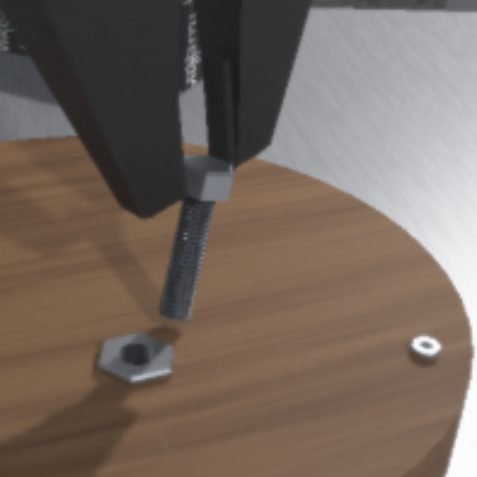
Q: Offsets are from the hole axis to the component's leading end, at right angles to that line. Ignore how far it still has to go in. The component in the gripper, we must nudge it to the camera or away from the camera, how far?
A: To the camera, 10.1 mm.
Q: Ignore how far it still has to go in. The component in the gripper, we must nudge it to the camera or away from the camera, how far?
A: To the camera, 10.1 mm.
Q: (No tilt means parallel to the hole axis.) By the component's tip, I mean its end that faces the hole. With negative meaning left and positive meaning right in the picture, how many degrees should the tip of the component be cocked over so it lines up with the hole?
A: 8°
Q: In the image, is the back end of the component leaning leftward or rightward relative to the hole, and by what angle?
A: Rightward, 8°
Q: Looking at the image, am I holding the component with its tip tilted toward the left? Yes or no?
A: Yes
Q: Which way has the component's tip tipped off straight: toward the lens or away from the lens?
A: Toward the lens, by 8°.
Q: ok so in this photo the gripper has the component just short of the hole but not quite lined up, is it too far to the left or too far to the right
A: too far to the right
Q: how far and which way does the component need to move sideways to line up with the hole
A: 5.1 mm left
